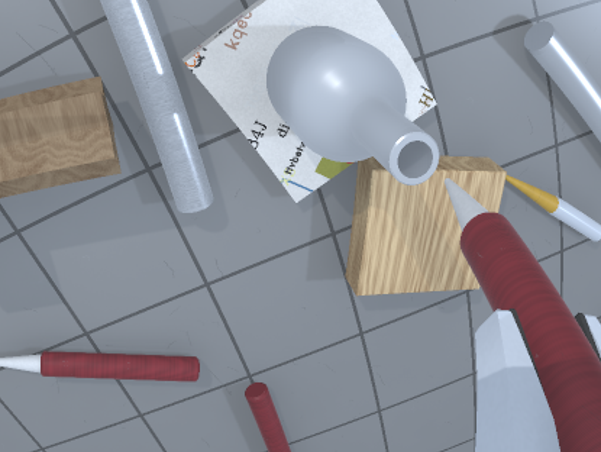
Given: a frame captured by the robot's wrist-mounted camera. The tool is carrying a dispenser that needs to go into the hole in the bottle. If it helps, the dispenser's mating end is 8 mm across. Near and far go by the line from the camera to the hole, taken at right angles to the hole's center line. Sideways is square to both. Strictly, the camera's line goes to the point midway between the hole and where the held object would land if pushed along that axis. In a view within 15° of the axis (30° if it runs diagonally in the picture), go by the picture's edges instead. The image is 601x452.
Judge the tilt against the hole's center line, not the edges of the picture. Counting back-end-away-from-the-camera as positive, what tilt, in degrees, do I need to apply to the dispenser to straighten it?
10 degrees

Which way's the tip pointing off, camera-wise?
Away from the camera.

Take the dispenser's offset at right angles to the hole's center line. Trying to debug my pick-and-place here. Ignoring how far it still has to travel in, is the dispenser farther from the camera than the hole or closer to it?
Farther
